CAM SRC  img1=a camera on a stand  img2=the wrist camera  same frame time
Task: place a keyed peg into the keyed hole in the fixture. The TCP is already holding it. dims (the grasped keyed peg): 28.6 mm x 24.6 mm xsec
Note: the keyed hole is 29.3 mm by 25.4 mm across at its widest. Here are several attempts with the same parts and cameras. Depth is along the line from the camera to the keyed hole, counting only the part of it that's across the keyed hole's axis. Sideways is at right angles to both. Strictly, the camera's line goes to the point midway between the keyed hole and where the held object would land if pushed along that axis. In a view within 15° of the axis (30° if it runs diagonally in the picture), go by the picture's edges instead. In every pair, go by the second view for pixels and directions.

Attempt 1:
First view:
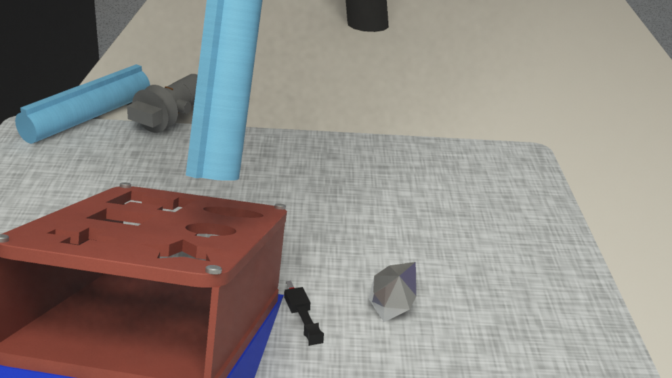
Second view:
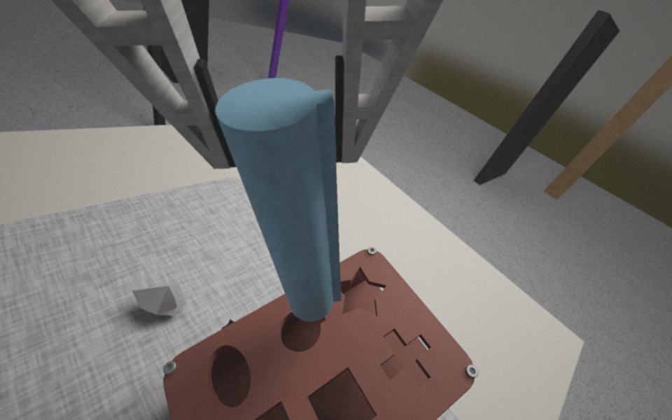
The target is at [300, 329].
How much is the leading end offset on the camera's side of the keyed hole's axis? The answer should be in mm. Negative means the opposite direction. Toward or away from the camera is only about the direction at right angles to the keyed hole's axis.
-4.9
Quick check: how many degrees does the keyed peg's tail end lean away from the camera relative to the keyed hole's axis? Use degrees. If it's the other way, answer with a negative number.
1
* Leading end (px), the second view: [311, 299]
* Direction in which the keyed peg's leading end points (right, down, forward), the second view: [0.03, 0.65, 0.76]

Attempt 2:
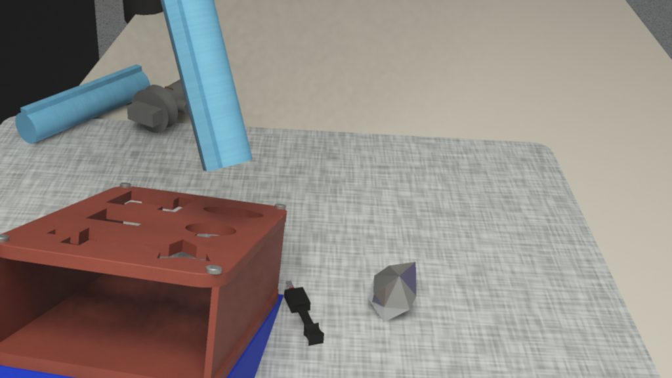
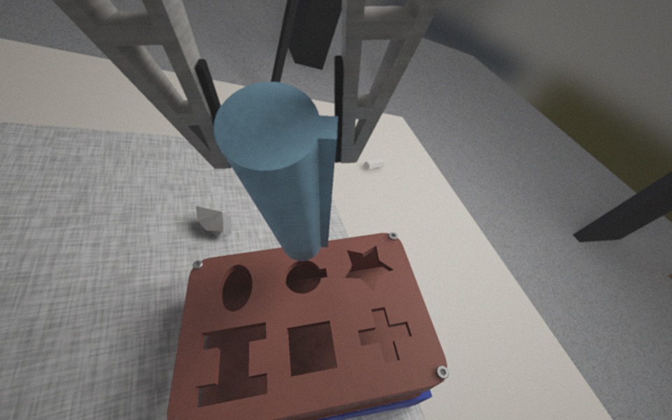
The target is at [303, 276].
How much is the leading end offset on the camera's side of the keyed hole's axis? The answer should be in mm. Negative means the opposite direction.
-6.3
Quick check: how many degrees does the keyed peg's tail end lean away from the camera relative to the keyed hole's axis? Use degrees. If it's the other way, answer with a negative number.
-20
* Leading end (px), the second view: [301, 241]
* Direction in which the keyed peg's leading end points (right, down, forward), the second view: [-0.04, 0.33, 0.94]

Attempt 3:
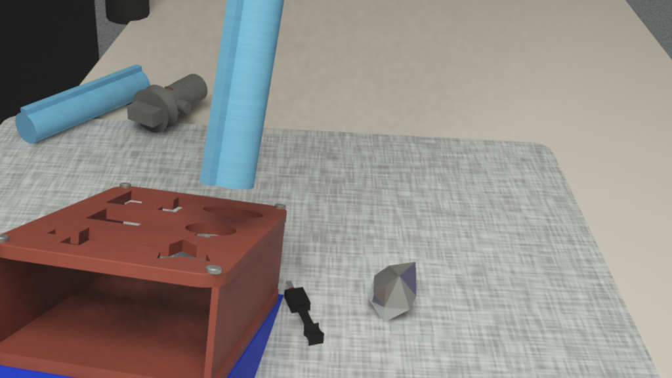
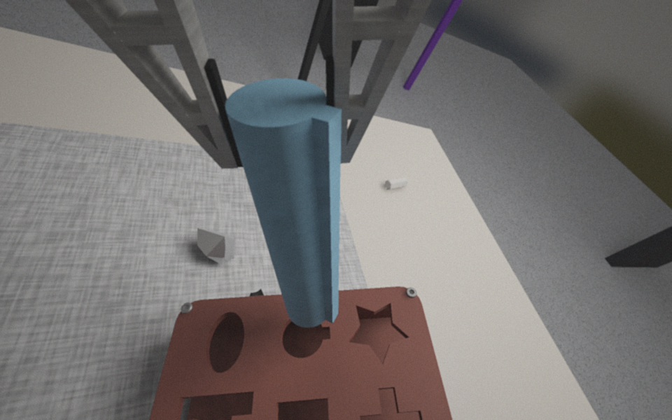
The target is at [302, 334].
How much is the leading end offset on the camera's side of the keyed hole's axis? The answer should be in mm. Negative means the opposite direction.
-6.7
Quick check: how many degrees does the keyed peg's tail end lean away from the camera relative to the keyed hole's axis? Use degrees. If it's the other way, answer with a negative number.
4
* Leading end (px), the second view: [309, 304]
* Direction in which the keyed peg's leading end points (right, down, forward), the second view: [0.00, 0.67, 0.74]

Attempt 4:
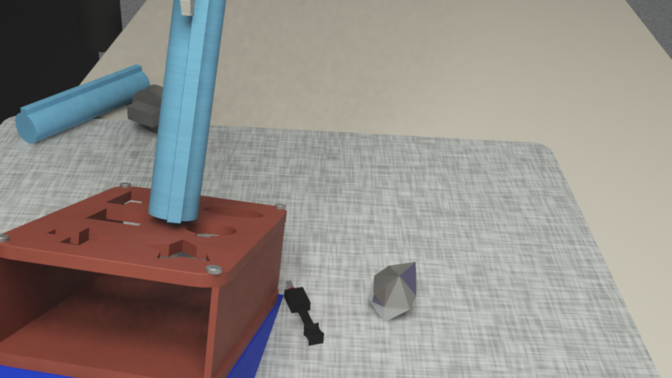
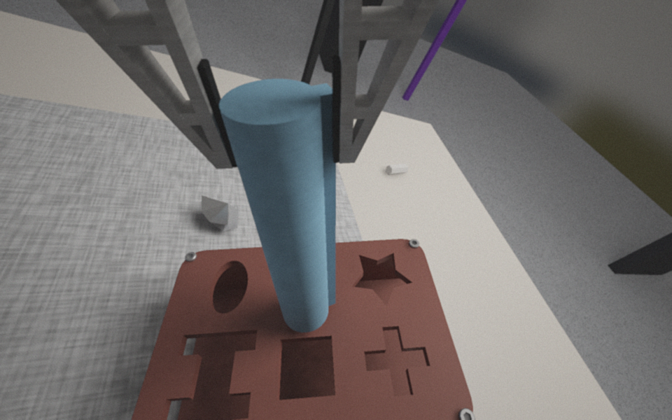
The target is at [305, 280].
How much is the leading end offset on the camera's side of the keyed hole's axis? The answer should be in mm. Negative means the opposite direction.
19.7
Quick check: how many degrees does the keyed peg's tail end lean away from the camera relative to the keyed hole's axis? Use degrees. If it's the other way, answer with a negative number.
3
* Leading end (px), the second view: [305, 309]
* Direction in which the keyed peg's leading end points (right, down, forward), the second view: [0.00, 0.69, 0.72]

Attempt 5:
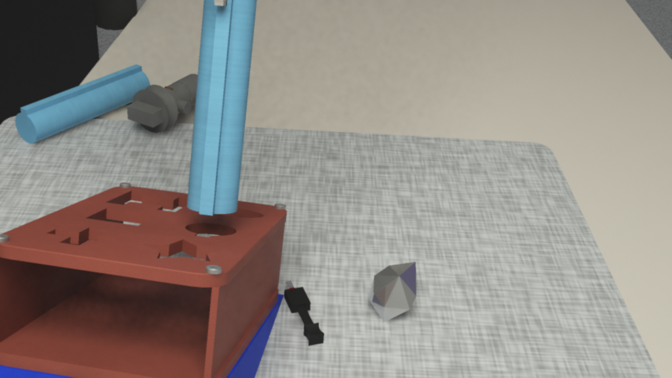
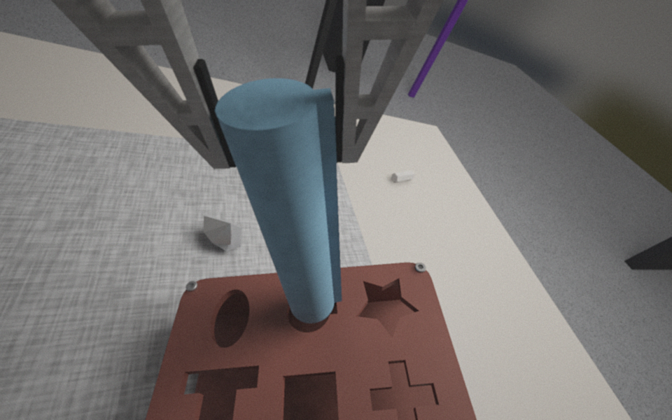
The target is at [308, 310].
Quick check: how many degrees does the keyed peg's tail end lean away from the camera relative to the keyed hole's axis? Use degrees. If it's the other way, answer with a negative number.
0
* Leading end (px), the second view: [312, 300]
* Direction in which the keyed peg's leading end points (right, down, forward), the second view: [0.03, 0.65, 0.76]

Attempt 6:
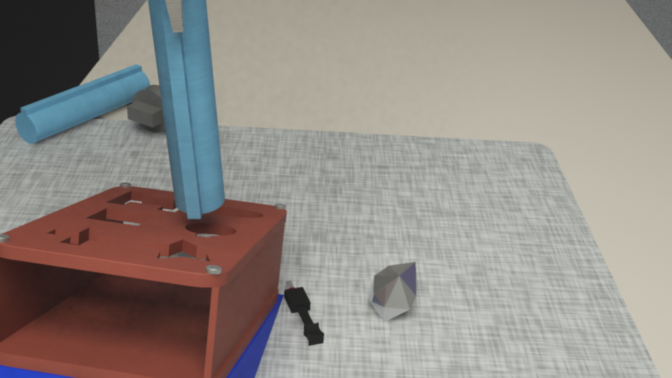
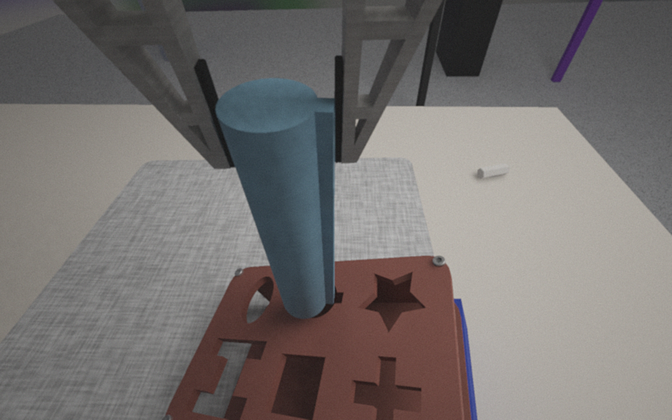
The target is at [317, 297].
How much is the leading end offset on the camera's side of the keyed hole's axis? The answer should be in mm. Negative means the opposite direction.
4.7
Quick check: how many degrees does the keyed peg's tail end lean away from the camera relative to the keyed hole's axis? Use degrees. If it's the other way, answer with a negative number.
-21
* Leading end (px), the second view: [305, 296]
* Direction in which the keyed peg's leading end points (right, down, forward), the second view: [-0.01, 0.63, 0.77]
